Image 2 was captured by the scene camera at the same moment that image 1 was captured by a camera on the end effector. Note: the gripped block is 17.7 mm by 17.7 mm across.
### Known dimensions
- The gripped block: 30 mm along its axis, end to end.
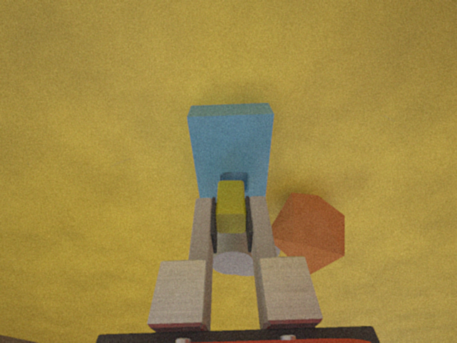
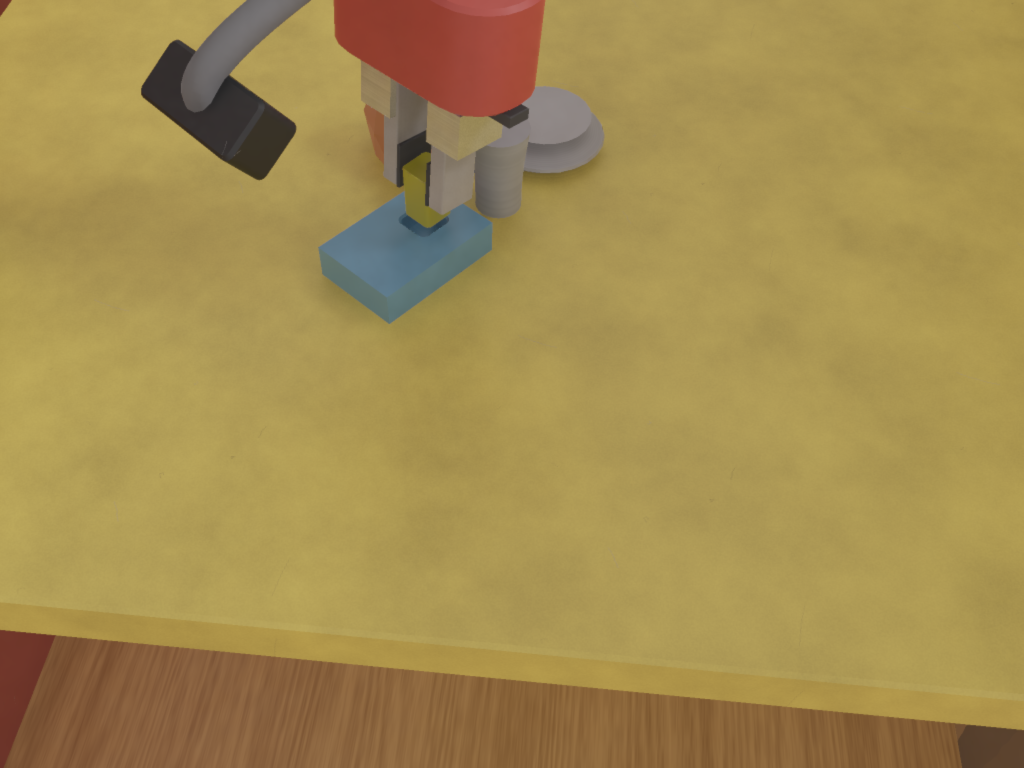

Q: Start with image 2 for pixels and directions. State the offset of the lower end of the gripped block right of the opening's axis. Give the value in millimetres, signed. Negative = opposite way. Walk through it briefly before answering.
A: Tip at (428, 212), opening at (423, 219)
Gap along the axis ≈ 6.0 mm
Pushed straight in, it lands at (428, 221)
Its miss has a component of 4.8 px right
Scale that way ≈ 1.96 px/mm
Offset = 4.8 / 1.96 = 2.4 mm
Answer: 2.4

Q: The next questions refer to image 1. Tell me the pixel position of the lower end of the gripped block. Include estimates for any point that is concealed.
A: (231, 189)

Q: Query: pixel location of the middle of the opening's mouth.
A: (234, 183)

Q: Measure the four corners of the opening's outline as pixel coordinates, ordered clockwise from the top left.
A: (221, 173), (248, 172), (247, 192), (222, 193)

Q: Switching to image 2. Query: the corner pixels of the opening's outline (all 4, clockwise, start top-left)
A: (398, 219), (424, 202), (449, 219), (423, 237)

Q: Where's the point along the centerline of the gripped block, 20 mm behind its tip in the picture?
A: (426, 182)

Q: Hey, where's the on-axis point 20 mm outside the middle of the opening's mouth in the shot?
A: (422, 189)

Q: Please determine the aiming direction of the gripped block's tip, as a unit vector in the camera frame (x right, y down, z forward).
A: [-0.02, 0.61, 0.79]

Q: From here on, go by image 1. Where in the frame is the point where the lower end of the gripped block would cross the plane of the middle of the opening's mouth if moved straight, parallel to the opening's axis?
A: (230, 184)
